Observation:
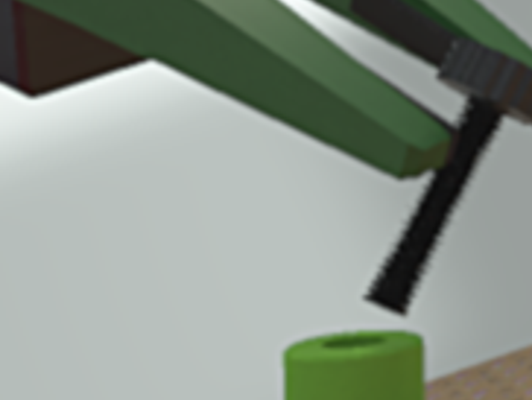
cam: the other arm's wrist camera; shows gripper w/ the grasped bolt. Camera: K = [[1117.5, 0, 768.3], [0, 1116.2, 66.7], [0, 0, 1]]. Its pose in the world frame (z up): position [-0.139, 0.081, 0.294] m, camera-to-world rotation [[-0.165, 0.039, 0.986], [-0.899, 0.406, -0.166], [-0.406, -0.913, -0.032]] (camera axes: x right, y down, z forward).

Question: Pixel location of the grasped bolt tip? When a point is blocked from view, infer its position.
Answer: [384, 307]
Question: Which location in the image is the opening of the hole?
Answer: [355, 342]
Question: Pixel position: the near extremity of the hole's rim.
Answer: [354, 348]
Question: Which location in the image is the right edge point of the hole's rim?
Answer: [387, 339]
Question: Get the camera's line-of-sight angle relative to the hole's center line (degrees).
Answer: 79 degrees
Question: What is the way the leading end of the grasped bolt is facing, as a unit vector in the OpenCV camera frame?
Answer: [-0.40, 0.89, -0.23]
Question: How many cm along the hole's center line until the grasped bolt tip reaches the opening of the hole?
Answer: 0.39 cm
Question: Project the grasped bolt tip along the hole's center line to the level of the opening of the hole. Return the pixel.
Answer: [384, 340]
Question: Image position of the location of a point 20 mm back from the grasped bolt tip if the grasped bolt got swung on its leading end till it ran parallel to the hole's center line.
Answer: [382, 139]
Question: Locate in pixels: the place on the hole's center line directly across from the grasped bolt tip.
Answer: [354, 309]
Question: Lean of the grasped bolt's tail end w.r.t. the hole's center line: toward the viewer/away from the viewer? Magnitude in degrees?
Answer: Away, 3 degrees
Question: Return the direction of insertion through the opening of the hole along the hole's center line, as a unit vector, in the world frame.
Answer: [0.00, 0.39, -0.92]
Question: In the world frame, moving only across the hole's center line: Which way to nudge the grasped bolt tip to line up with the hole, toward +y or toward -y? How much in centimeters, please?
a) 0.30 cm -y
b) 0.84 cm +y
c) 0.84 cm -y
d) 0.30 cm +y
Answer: d
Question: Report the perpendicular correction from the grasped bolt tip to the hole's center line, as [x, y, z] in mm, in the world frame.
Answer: [-0.1, 3.0, 1.3]
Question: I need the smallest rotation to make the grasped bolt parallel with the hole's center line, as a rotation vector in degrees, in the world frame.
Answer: [-27, -7, -3]
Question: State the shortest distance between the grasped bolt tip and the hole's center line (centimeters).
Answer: 0.33 cm
